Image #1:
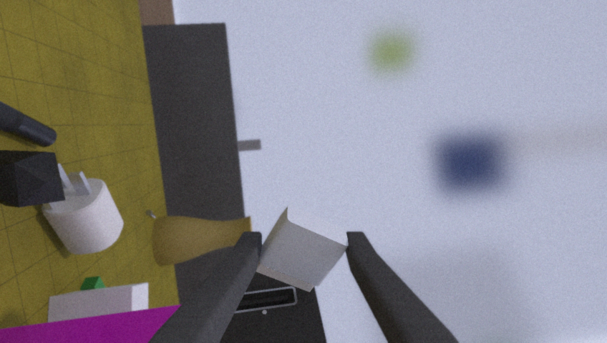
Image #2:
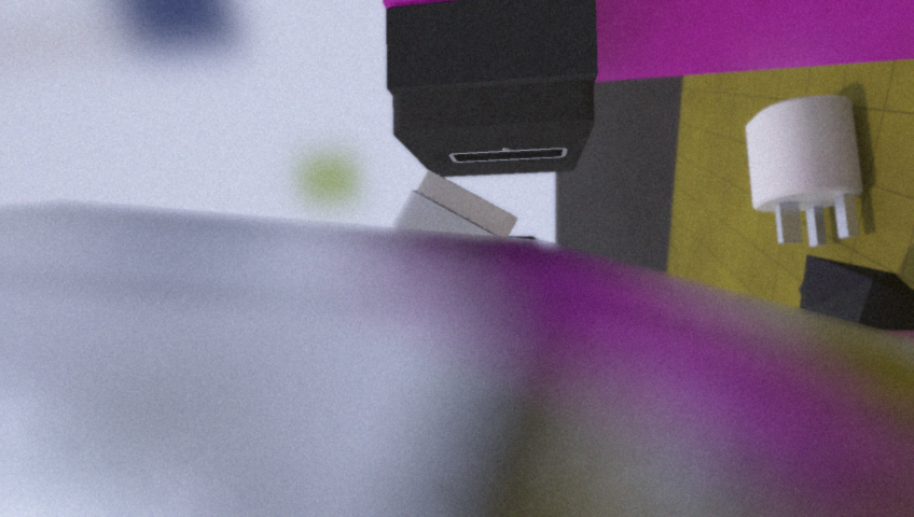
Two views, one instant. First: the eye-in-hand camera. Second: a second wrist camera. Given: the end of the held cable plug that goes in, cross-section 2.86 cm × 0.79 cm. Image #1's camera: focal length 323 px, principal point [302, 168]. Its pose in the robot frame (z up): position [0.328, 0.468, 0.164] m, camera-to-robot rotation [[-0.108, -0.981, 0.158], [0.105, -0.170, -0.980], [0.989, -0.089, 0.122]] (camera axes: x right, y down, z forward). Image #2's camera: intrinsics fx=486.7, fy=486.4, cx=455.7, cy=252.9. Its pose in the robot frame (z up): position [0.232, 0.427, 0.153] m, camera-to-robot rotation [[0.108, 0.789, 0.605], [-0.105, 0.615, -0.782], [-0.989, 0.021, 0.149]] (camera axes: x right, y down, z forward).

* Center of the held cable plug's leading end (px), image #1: [283, 276]
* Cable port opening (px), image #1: [263, 299]
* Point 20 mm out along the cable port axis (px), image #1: [260, 270]
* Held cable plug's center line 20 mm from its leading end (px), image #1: [303, 246]
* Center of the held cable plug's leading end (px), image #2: [472, 194]
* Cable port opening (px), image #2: [507, 155]
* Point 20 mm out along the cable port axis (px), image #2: [509, 228]
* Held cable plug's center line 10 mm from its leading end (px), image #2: [456, 225]
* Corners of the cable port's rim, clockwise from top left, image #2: [452, 154], [563, 148], [561, 156], [457, 161]
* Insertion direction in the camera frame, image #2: [-0.01, -1.00, 0.04]
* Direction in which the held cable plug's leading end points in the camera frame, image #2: [0.48, -0.88, -0.05]
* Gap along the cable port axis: 9.7 mm
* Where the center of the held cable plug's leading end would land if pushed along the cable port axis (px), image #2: [472, 160]
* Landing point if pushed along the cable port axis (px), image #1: [284, 289]
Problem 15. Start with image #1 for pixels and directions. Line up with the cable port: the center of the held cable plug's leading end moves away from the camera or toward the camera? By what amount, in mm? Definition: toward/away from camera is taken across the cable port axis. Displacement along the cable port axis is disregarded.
3.9 mm toward
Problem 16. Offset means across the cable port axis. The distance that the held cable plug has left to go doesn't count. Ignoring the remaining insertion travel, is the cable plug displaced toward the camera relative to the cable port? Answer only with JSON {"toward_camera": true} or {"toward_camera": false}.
{"toward_camera": false}
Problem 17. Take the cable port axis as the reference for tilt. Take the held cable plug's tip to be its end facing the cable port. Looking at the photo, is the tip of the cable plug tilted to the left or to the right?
To the left.
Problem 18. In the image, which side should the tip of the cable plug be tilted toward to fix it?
Right
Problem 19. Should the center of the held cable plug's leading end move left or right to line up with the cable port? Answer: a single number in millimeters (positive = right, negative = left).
-10.2
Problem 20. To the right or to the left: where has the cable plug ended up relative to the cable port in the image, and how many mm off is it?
To the right, 10.2 mm
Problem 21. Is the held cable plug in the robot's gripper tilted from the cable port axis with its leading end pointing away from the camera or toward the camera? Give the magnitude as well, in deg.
0.6° toward
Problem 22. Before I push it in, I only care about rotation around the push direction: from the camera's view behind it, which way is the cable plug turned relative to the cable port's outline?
Clockwise
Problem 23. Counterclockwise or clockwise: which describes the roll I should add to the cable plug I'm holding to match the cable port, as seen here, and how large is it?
Counterclockwise, 8.7°.
